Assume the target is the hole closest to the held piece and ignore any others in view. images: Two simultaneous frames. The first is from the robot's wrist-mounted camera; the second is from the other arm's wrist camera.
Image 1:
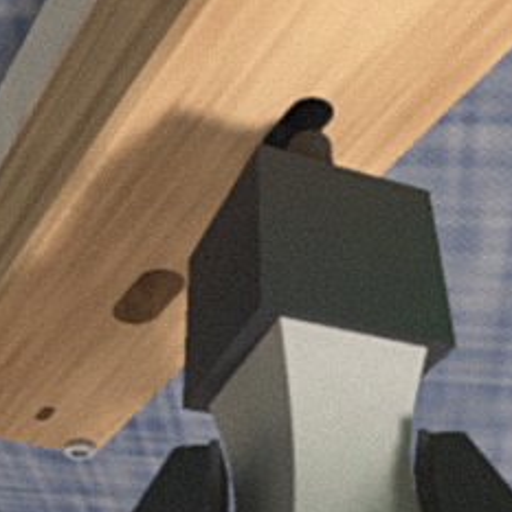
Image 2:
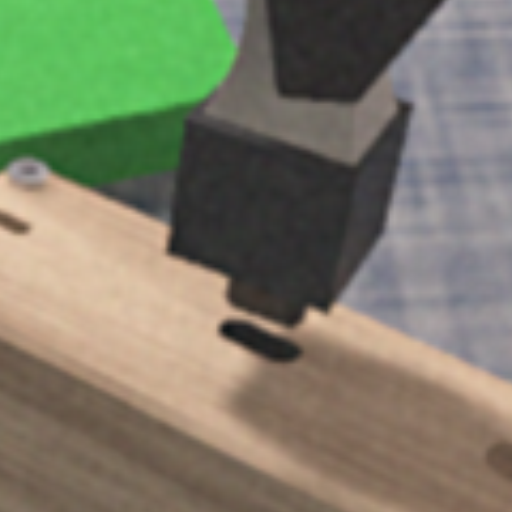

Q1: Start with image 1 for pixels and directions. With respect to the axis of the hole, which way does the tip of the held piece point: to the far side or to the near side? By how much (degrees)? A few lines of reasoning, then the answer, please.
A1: Tip at (300, 159)
30 mm back along its center line: (311, 361)
If it were straight, that would be at (323, 359)
The difference has a component of 1.2 px to the far side
At about 4.64 px/mm, that's 1.2 / 4.64 = 0.3 mm
Its tail end leans asin(0.3 / 30) = 1° that way, so its tip points to the near side
Answer: 1° to the near side
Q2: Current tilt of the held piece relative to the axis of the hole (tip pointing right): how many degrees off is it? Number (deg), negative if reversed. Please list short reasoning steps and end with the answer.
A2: Tip at (300, 159)
30 mm back along its center line: (311, 361)
If it were straight, that would be at (323, 359)
The difference has a component of 12.2 px left
At about 9.14 px/mm, that's 12.2 / 9.14 = 1.3 mm
Its tail end leans asin(1.3 / 30) = 2° that way, so its tip points right
Answer: 2
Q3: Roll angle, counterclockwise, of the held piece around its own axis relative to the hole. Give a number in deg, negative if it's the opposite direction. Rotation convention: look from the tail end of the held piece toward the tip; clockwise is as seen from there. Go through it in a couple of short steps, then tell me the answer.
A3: Across its tip, its midline runs from (282, 154) to (317, 163)
Matched to the hole, that would run from (283, 152) to (316, 165)
So it's rolled about 9° counterclockwise
Answer: 9
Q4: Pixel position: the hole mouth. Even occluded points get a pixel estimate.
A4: (296, 129)
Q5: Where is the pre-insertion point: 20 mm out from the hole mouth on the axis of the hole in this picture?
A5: (310, 247)
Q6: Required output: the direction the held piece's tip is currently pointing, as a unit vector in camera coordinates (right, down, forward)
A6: [-0.02, -0.77, 0.63]
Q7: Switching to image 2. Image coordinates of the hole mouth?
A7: (259, 340)
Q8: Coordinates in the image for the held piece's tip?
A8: (264, 308)
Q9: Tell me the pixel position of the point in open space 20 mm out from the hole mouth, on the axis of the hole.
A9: (279, 219)
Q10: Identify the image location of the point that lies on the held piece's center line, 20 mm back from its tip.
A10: (287, 188)
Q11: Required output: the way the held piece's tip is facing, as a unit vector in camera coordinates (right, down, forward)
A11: [-0.14, 0.75, 0.65]
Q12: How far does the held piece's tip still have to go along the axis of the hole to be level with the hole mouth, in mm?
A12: 5.4 mm
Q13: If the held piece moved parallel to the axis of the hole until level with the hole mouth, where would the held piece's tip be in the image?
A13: (259, 340)
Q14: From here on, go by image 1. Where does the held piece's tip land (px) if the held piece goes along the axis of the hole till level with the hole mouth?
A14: (296, 129)
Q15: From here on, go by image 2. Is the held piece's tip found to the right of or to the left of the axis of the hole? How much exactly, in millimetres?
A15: 0.0 mm
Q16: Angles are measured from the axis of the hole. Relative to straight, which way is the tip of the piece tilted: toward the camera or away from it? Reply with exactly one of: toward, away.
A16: away
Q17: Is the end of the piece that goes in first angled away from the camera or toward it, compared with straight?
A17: away
